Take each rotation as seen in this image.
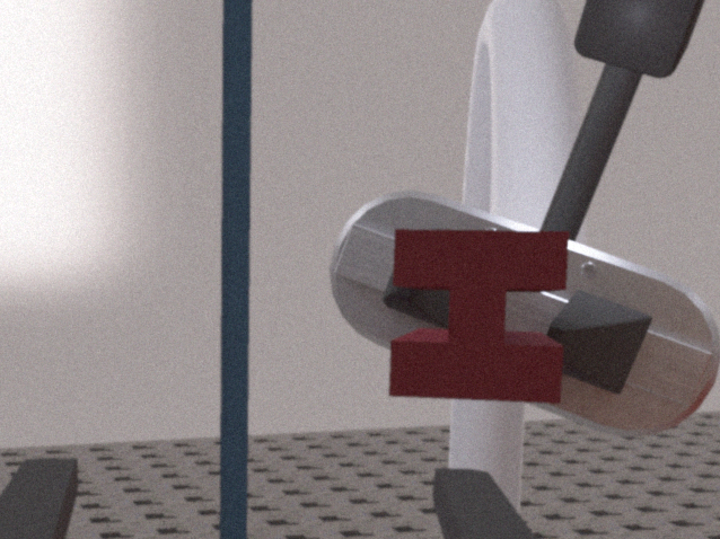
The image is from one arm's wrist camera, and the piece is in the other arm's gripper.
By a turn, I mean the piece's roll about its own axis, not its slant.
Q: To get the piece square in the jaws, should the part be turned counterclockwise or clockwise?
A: Clockwise
